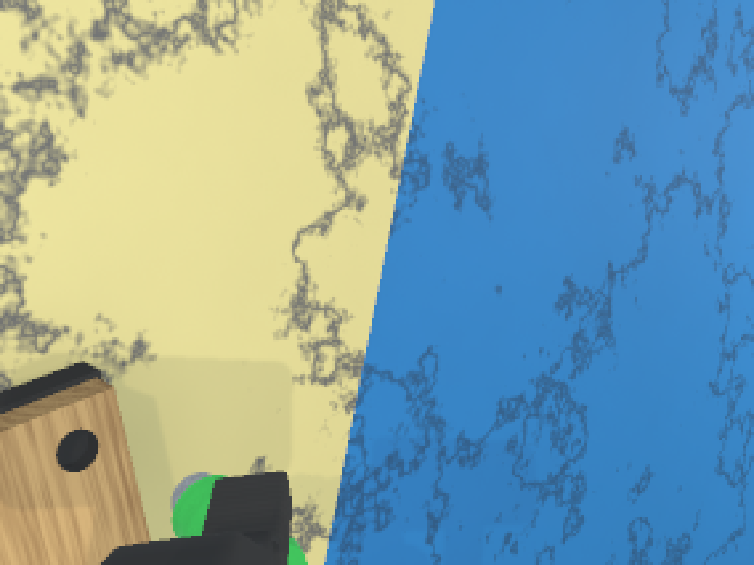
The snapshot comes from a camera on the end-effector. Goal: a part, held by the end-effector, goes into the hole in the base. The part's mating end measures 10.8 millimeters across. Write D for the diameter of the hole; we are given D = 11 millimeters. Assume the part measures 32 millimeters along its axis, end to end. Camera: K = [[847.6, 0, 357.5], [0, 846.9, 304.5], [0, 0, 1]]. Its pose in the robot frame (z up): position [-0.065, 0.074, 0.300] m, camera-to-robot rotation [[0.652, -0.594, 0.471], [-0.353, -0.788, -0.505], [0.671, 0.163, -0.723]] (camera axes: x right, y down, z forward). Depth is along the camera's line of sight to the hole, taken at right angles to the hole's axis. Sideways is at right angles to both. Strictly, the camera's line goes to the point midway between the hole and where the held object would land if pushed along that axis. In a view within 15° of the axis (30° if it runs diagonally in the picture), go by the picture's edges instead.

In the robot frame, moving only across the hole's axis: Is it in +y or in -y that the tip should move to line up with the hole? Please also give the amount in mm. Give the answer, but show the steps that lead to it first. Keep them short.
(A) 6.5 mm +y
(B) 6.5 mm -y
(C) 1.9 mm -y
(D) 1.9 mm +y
Move down in the image ≈ 5.2 mm, along [-0.95, -0.30, 0.00]
Move away from the camera ≈ 5.2 mm, along [0.30, -0.95, 0.00]
y: 5.2 × -0.3 + 5.2 × -0.95 = -6.5 mm
So: B

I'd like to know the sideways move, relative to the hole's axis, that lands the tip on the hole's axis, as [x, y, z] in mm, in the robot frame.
[-3.4, -6.5, 0.0]

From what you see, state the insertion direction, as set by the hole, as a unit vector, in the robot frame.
[0.00, 0.00, -1.00]

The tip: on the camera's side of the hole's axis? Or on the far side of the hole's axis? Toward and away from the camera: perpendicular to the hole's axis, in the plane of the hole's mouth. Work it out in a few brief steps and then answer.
Tip at (195, 496), hole at (77, 450)
Gap along the axis ≈ 55.4 mm
Pushed straight in, it lands at (75, 422)
Its miss has a component of 18.6 px towards the camera
Scale that way ≈ 3.56 px/mm
Offset = 18.6 / 3.56 = 5.2 mm
So: Camera's side

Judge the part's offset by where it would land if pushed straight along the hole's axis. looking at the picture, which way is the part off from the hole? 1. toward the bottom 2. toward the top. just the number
2

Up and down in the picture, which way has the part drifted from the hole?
Up

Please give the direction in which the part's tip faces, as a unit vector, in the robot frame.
[0.17, 0.03, -0.99]
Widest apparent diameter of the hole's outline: 47 px
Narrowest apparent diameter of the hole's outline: 38 px
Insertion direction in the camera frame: [-0.67, -0.16, 0.72]
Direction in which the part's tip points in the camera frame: [-0.56, -0.28, 0.77]
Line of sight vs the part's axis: 38°
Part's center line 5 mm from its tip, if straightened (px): (209, 504)
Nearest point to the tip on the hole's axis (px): (197, 530)
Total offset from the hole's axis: 7.4 mm
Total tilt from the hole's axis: 10°
